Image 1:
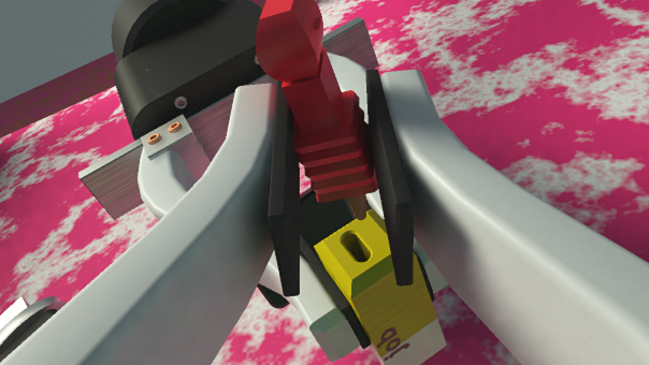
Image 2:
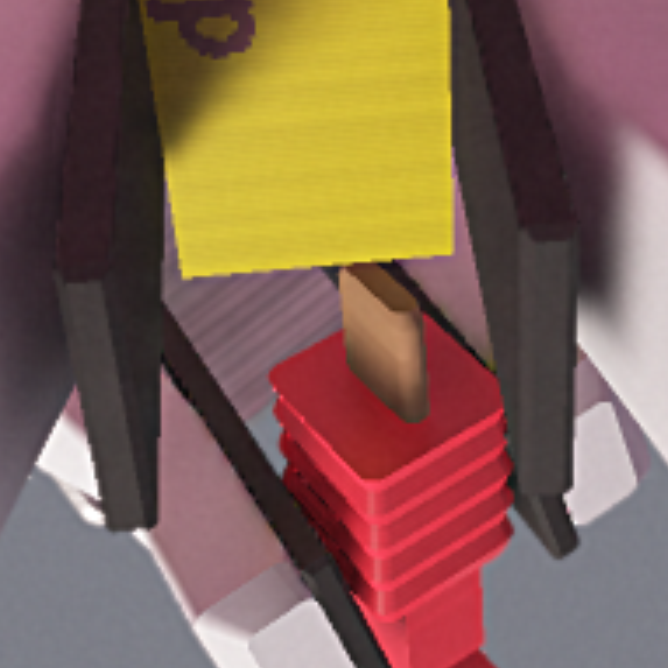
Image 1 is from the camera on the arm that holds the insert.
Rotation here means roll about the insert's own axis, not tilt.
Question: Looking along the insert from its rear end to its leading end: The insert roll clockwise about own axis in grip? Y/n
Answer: Yes
